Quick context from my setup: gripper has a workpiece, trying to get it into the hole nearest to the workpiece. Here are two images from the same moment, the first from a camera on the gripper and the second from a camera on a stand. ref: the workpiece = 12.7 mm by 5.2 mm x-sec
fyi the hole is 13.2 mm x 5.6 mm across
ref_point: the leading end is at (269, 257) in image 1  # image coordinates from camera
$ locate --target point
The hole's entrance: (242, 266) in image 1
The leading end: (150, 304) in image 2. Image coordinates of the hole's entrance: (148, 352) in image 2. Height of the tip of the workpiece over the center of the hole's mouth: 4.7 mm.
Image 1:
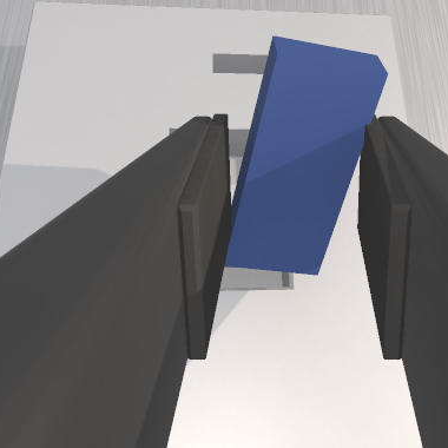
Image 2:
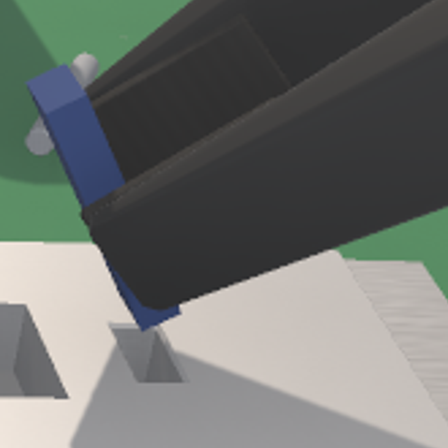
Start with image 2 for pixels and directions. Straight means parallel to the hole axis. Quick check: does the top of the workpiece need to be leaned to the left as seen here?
No.

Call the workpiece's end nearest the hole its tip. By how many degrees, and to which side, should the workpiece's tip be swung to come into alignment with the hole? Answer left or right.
32 degrees, left

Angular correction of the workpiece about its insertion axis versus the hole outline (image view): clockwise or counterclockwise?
counterclockwise

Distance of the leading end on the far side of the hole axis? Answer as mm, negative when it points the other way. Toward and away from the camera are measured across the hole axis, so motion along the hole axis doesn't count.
+3.3

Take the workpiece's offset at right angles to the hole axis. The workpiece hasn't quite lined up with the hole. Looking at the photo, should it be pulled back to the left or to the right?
It should be pulled back to the right.

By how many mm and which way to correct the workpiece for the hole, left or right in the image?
1.0 mm right
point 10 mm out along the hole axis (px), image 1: (246, 243)
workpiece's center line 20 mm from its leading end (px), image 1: (307, 131)
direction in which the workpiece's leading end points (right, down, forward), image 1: [-0.24, 0.85, 0.47]
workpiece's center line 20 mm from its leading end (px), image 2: (88, 162)
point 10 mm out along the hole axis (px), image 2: (164, 279)
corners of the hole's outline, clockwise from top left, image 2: (112, 324), (156, 325), (185, 381), (139, 380)
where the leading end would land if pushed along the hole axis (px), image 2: (143, 338)
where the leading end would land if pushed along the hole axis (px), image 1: (266, 268)

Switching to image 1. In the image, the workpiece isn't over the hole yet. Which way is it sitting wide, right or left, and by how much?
Right, 3.4 mm
